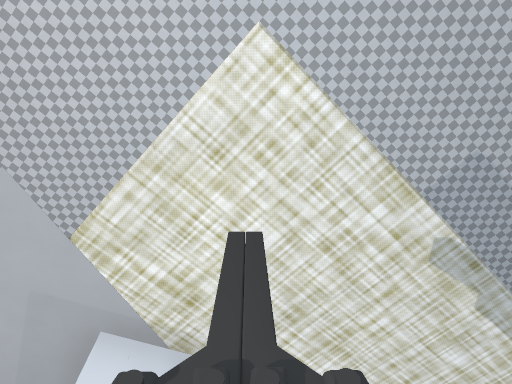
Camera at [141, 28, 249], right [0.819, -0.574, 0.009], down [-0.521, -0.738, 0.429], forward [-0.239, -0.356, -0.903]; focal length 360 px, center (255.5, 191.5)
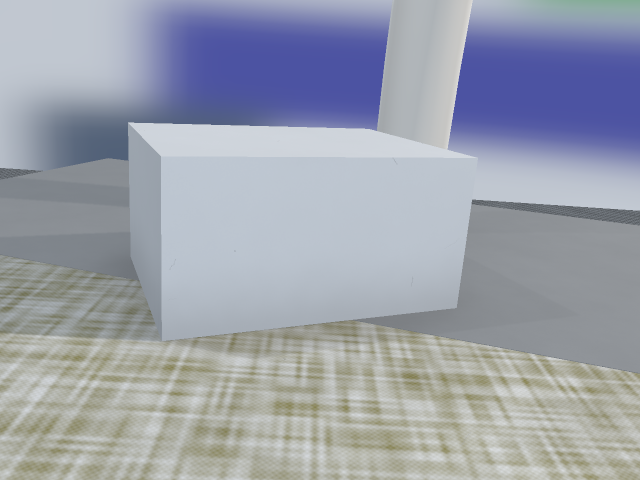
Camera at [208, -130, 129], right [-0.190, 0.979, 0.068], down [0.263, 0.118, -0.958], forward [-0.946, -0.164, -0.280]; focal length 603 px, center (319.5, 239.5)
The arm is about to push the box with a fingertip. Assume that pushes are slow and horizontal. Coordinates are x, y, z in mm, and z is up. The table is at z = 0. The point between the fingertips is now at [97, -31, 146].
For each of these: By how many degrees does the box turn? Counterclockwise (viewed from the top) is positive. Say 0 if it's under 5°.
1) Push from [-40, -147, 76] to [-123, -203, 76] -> 0
